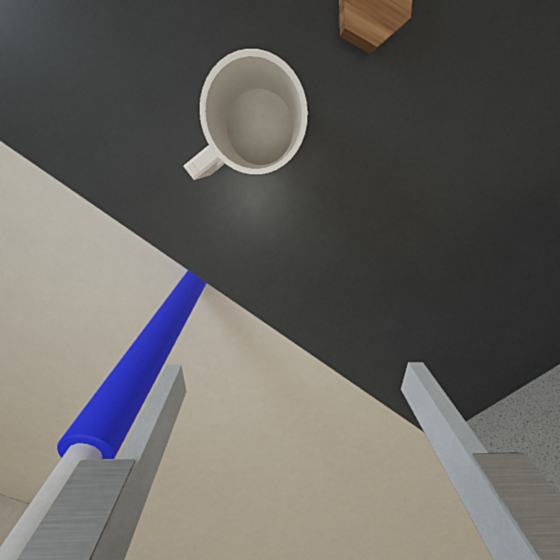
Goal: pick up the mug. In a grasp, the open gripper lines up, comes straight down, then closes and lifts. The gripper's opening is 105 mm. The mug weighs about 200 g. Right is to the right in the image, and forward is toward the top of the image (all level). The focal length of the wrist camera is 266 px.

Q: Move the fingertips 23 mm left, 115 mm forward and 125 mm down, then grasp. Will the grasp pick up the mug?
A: Yes
